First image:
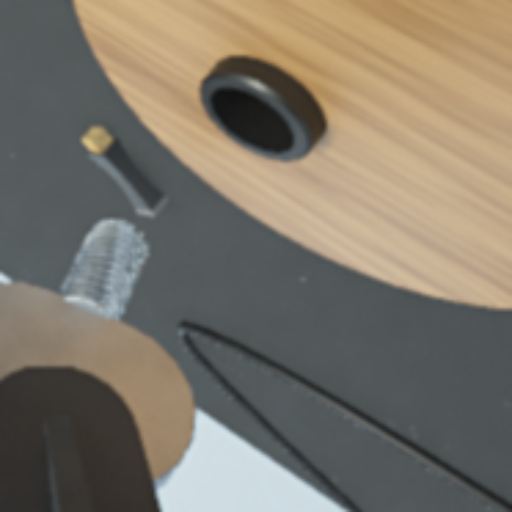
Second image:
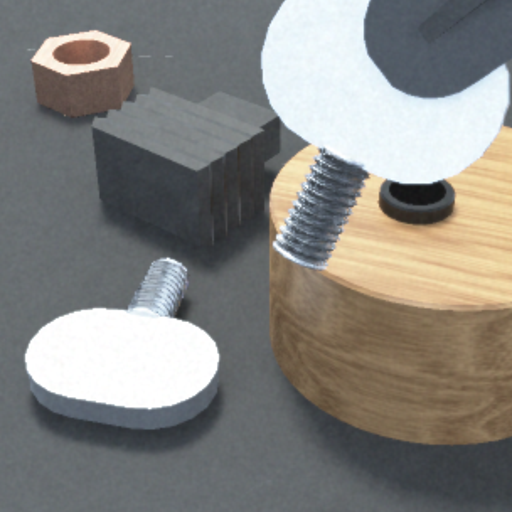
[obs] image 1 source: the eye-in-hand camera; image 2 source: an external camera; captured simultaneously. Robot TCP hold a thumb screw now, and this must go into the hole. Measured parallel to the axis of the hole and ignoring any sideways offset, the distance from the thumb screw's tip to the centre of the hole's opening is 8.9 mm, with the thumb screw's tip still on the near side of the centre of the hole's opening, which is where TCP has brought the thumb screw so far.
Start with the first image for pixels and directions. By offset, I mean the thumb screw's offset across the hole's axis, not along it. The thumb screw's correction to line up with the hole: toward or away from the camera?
Toward
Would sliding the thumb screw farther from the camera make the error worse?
Yes
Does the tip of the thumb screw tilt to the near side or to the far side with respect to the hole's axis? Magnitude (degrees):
far side, 30°
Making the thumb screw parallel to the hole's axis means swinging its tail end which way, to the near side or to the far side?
far side
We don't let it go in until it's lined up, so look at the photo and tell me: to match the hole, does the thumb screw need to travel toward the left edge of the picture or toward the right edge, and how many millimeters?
Toward the right edge, 3 mm
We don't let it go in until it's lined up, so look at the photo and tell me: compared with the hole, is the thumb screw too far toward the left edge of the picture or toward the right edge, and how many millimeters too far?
Toward the left edge, 3 mm
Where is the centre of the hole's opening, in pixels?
(250, 120)
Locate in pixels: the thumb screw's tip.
(119, 241)
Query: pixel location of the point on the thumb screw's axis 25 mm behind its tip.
(68, 351)
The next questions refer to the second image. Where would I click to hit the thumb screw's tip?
(298, 257)
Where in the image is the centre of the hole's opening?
(417, 190)
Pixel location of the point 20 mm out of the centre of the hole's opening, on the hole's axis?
(426, 96)
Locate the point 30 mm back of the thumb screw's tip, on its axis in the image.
(378, 89)
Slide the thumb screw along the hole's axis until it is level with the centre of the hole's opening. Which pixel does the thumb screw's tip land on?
(297, 300)
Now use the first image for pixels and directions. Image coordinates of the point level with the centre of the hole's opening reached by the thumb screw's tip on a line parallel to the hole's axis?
(153, 201)
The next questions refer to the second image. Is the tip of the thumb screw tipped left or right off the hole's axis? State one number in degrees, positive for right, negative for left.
-22
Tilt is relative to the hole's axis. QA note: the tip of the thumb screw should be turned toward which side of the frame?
Right
